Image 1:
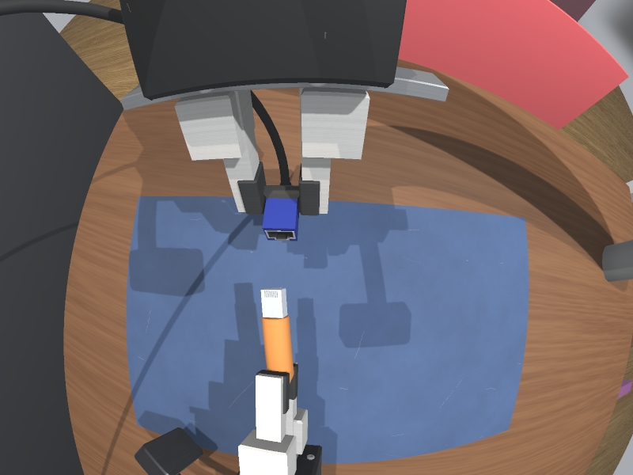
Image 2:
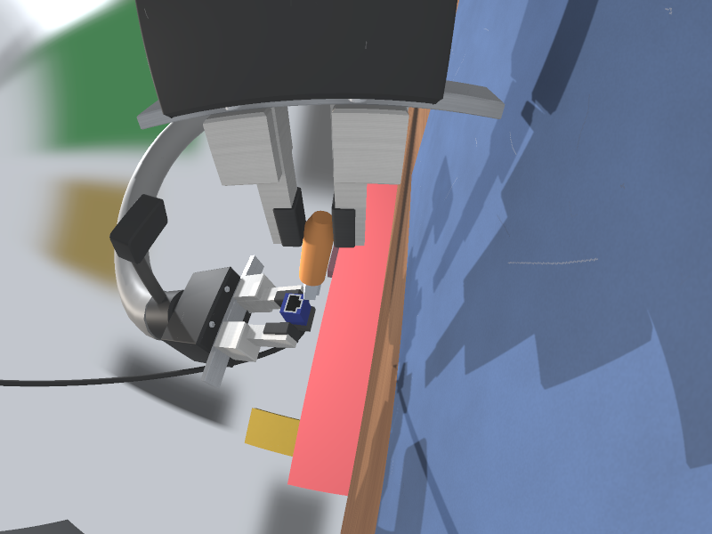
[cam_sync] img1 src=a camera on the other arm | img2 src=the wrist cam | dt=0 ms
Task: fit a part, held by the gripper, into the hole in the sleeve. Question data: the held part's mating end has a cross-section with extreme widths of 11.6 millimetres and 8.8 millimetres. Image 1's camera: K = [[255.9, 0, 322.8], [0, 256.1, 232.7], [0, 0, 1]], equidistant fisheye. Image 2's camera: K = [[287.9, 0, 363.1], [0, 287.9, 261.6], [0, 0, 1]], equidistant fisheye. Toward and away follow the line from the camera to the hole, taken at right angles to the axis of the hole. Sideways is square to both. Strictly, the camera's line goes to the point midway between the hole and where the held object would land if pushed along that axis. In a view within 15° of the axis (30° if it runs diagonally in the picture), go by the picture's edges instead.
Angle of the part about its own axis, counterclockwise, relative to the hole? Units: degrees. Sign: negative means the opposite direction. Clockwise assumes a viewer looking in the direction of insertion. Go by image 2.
15

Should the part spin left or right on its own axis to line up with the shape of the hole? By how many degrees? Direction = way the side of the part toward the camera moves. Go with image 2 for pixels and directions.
Left, 15°

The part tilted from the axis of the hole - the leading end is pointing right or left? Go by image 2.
Left

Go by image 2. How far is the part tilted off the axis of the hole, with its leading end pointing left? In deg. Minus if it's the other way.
18

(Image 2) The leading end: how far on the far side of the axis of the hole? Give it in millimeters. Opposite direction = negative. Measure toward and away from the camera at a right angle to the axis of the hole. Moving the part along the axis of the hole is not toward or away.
-15.4
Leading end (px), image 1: (273, 288)
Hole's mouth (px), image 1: (280, 234)
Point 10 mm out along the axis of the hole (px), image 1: (278, 254)
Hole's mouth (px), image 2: (292, 303)
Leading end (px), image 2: (309, 291)
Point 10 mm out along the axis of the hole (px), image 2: (287, 294)
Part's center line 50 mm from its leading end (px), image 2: (320, 227)
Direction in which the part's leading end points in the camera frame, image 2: [-0.24, 0.65, 0.72]
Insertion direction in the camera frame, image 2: [0.10, 0.64, 0.76]
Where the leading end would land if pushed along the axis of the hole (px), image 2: (318, 311)
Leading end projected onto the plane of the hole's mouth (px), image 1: (276, 248)
